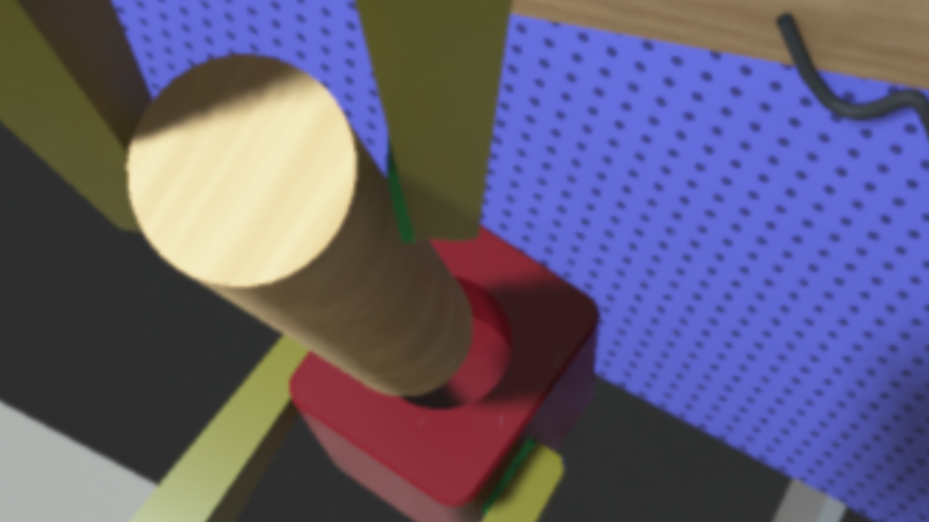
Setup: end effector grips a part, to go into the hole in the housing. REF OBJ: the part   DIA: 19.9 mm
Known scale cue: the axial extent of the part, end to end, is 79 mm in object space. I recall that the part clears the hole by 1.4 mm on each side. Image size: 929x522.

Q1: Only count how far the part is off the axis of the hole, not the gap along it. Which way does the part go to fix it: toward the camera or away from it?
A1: Away from the camera, 4.1 mm.
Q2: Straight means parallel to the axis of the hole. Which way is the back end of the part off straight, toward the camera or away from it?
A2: Toward the camera, by 9°.
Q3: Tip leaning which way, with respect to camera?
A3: Away from the camera.
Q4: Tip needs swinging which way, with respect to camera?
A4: Toward the camera.
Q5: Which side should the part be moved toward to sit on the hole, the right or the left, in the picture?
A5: right
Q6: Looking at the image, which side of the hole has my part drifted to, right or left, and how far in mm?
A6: Left, 4.7 mm
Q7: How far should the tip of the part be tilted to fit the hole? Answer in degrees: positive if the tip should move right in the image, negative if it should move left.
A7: -6°
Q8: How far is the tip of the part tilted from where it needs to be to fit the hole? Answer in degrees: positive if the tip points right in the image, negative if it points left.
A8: +6°
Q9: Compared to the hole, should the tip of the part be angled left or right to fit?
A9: Left.
